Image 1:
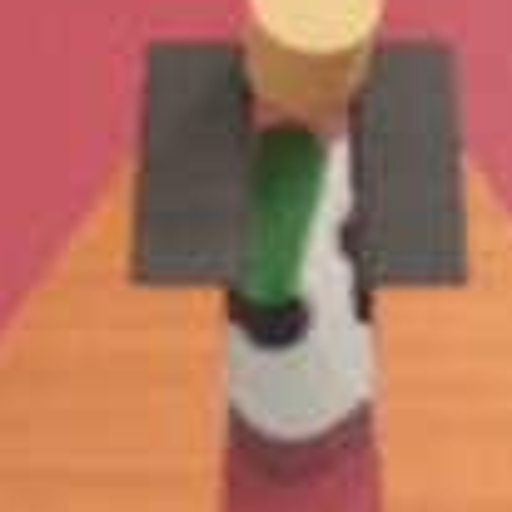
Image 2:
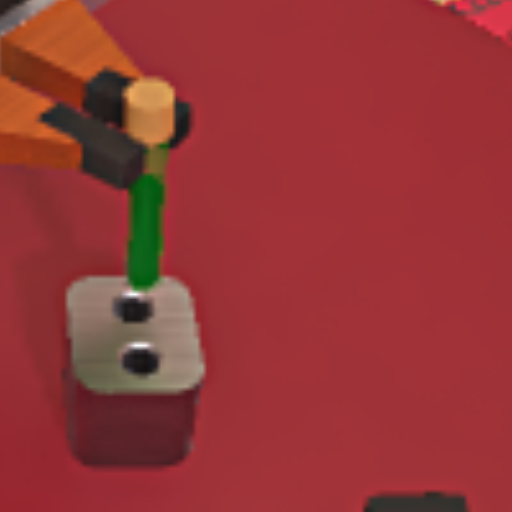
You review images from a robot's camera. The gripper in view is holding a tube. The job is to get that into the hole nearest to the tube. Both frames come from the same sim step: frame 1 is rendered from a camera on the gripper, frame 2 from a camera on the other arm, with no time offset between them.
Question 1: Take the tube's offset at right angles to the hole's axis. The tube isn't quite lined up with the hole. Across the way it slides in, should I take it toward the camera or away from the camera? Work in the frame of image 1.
toward

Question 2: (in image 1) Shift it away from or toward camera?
Toward

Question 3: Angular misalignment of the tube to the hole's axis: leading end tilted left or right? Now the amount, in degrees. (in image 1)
5° left
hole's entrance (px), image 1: (272, 312)
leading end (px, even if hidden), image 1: (267, 273)
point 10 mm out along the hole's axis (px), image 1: (271, 285)
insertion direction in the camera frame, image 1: [-0.01, 0.49, 0.87]
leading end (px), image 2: (143, 281)
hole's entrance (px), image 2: (133, 307)
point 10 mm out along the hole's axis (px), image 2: (136, 279)
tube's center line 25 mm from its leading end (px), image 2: (146, 210)
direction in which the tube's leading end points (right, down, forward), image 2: [0.05, 0.67, 0.74]
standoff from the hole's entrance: 9.9 mm
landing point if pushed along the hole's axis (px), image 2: (140, 309)
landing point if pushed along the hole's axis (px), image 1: (269, 300)

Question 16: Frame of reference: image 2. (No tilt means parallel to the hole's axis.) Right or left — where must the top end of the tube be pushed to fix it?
It must be pushed to the right.

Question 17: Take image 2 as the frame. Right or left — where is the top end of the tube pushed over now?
It is pushed over to the left.
